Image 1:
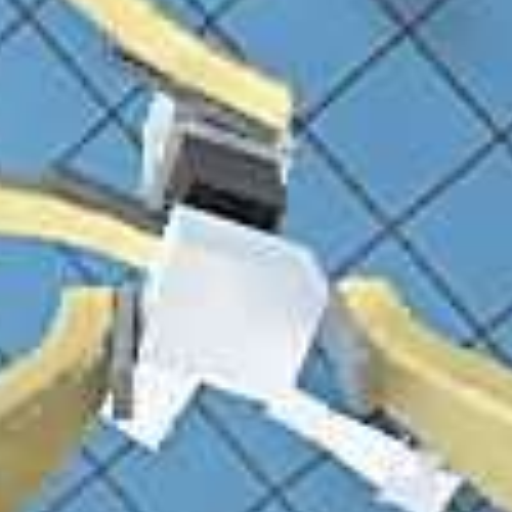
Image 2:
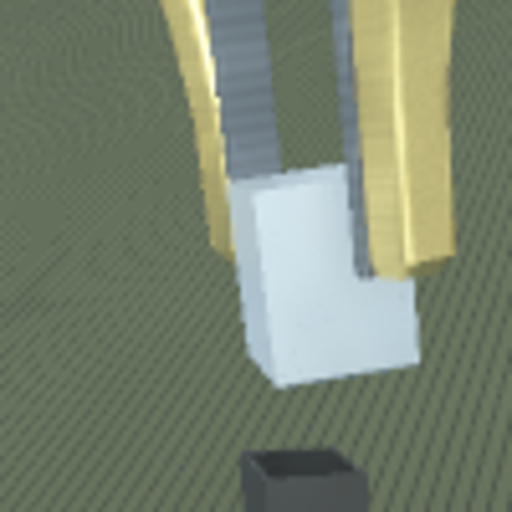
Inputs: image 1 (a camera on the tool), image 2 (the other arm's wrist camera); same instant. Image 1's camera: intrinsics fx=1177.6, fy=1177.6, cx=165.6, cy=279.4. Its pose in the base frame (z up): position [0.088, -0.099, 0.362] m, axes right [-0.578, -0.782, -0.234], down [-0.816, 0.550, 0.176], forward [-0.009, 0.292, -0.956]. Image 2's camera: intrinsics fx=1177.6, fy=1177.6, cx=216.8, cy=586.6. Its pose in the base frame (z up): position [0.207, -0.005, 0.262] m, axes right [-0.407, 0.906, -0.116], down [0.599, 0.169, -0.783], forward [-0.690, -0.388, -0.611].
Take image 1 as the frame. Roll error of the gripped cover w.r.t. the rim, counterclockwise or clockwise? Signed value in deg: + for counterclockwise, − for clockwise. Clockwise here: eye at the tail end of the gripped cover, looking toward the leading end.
-1.6

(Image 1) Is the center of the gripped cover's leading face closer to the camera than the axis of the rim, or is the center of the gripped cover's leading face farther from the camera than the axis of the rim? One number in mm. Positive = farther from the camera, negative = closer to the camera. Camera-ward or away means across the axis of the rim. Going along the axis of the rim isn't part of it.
3.1

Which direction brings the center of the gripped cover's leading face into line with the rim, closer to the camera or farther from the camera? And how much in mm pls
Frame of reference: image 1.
3.1 mm closer

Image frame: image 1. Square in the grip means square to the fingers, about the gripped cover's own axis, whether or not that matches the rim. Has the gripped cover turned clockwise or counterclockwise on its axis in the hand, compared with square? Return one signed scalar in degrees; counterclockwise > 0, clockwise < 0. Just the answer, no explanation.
-20.6

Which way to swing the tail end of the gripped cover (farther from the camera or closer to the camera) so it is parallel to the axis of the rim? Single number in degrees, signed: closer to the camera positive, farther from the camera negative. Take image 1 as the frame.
-7.6

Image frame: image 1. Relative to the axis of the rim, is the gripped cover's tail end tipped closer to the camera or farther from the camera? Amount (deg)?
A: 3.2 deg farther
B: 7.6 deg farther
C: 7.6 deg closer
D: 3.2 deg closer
C

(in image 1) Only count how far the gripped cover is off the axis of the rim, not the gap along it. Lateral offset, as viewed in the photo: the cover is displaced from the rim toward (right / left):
Left
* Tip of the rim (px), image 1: (225, 226)
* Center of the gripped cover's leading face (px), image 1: (223, 278)
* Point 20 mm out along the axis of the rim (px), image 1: (234, 277)
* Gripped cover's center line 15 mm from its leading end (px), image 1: (228, 309)
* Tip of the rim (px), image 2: (301, 462)
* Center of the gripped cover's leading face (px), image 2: (328, 360)
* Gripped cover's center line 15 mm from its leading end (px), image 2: (316, 237)
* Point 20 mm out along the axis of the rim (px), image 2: (301, 303)
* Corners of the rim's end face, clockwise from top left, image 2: (241, 451), (334, 446), (368, 474), (265, 480)
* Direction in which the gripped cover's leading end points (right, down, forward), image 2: [0.14, 0.91, 0.39]
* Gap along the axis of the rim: 13.0 mm
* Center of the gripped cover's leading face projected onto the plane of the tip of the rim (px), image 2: (327, 461)
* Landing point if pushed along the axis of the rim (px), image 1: (218, 245)
